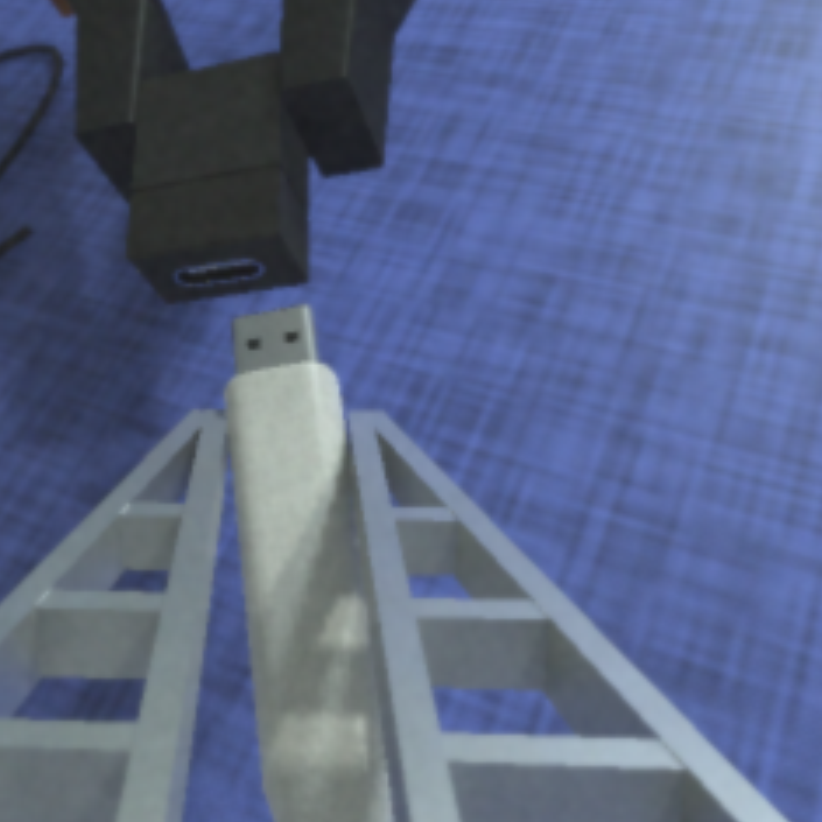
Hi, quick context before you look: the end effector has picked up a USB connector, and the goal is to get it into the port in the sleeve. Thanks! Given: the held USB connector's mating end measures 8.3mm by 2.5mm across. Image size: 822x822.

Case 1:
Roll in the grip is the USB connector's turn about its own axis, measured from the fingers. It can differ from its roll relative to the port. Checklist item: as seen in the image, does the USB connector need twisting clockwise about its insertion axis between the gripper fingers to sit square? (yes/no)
Yes
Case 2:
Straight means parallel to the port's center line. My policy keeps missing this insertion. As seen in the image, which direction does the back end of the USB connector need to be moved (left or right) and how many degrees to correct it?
Left, 7 degrees
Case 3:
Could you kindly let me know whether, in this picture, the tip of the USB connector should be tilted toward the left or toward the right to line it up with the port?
The tip should be tilted toward the right.
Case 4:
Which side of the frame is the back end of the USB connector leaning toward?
Right
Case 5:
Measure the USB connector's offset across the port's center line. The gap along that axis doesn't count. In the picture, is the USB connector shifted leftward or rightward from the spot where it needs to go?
It's shifted rightward.
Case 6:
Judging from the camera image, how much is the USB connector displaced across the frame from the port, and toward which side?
5.5 mm toward the right
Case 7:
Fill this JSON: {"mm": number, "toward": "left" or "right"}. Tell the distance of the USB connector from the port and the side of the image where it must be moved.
{"mm": 5.5, "toward": "left"}
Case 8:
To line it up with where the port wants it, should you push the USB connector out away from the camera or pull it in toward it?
Push out
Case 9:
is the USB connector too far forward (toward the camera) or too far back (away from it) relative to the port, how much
too far forward, 4.1 mm
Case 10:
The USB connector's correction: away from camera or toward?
Away from the camera.
